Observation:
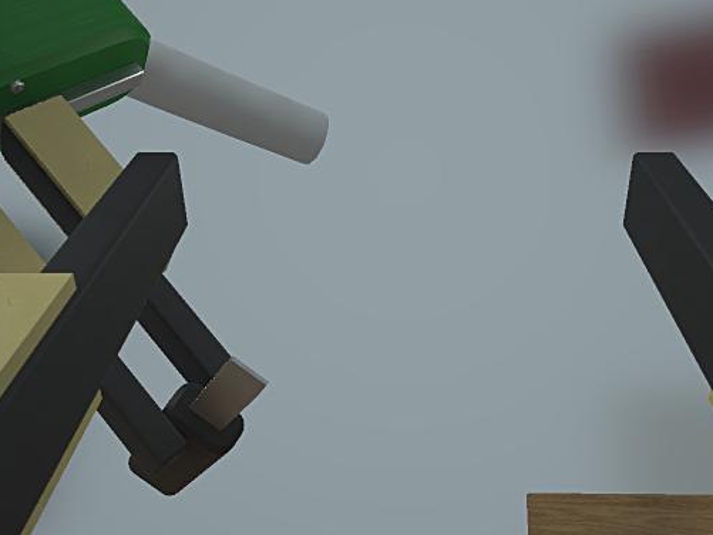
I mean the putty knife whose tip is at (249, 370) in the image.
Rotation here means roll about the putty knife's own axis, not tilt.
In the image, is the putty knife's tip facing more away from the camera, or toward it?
Toward

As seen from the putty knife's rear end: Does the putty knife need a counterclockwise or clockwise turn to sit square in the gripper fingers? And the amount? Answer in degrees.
Counterclockwise, 15°

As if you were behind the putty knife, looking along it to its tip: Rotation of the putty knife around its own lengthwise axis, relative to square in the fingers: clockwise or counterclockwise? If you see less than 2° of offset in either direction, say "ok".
Clockwise
